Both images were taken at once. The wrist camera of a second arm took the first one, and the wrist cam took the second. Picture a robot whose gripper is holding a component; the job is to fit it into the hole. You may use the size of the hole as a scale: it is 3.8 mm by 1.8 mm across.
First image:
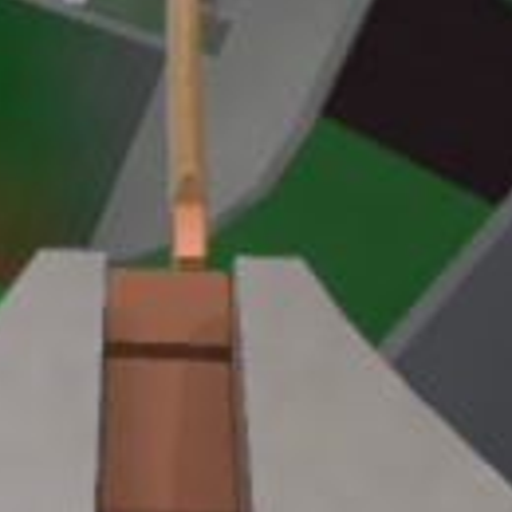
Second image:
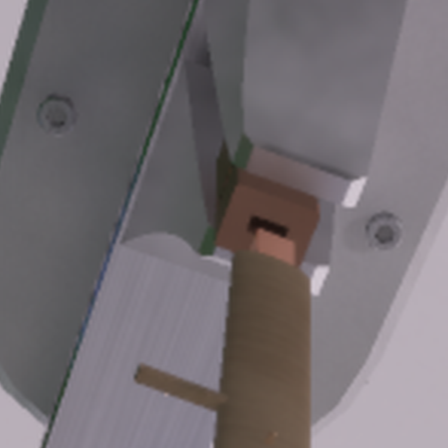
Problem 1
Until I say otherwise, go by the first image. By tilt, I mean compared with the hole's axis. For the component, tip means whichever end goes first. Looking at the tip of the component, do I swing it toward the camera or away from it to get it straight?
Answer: Away

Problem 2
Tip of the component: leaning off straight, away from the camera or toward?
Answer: Toward

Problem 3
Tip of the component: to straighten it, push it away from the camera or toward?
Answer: Away

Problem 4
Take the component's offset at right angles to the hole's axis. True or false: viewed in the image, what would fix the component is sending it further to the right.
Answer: False

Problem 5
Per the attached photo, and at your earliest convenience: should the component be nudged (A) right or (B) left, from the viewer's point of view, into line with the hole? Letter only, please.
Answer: B

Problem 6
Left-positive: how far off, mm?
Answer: -1.4 mm
